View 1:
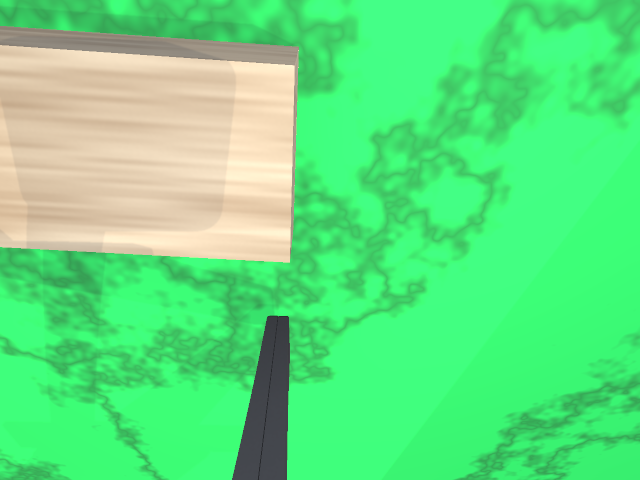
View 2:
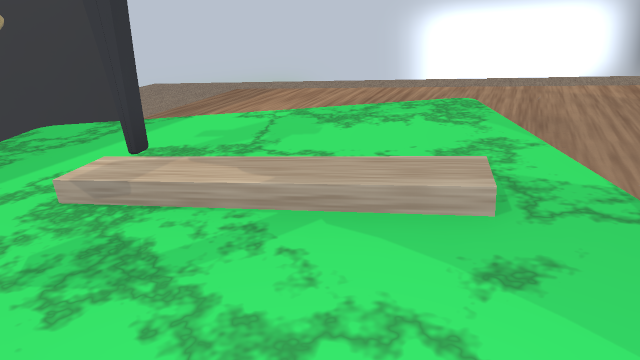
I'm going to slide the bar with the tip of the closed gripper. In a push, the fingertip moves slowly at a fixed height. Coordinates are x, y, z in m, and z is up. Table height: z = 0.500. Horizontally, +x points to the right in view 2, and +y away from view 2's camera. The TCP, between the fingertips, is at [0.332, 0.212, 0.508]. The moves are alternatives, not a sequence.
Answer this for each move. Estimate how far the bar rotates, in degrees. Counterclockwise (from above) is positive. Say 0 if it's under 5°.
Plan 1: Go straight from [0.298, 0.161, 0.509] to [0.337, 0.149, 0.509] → 0
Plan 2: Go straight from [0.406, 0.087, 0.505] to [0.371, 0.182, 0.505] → -25
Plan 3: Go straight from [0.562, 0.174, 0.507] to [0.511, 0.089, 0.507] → -21
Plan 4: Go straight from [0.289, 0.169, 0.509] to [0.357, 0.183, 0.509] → -8
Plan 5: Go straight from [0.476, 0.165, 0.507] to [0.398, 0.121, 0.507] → 0
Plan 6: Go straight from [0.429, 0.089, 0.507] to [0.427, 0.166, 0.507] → 0
